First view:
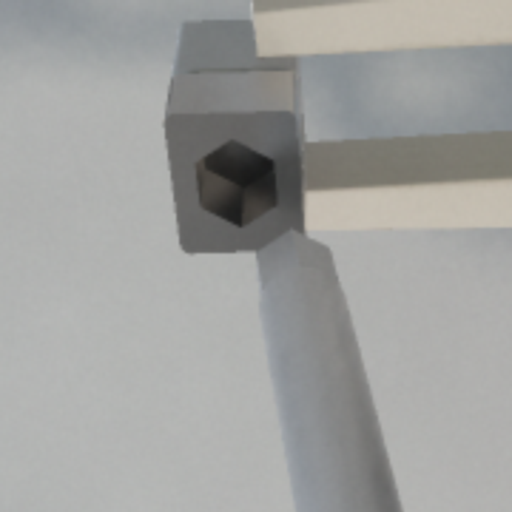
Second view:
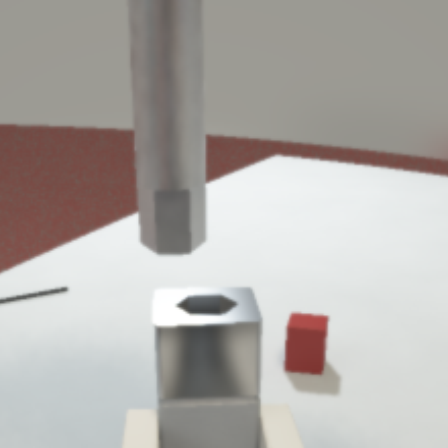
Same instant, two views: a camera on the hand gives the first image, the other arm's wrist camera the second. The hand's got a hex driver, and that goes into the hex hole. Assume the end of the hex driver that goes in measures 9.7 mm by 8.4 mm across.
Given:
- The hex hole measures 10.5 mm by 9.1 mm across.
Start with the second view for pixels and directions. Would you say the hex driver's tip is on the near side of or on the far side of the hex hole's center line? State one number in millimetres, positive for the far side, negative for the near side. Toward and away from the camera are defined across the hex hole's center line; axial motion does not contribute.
-6.4
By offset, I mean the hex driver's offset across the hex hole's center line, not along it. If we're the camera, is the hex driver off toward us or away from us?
toward us
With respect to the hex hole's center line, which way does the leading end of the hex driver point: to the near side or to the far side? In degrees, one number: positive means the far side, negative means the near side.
6
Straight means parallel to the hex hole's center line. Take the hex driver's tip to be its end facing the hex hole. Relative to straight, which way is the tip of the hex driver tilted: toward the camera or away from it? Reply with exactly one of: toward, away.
away
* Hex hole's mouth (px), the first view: [236, 184]
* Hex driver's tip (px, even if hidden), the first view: [293, 268]
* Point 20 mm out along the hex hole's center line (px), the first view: [231, 260]
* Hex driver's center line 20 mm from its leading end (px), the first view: [313, 353]
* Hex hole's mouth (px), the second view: [205, 304]
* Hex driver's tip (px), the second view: [173, 245]
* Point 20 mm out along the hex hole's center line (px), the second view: [204, 180]
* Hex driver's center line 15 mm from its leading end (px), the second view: [170, 145]
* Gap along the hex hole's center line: 11.9 mm
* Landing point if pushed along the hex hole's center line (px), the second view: [175, 321]
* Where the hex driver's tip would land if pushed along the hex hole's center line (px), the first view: [294, 223]
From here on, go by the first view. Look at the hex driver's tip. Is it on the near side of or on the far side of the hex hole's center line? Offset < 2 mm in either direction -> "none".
Far side
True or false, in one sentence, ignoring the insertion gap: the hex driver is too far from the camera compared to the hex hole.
True, it is too far from the camera.
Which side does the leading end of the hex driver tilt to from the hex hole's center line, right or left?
Left
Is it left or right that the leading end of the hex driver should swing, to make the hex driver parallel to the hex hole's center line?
Right
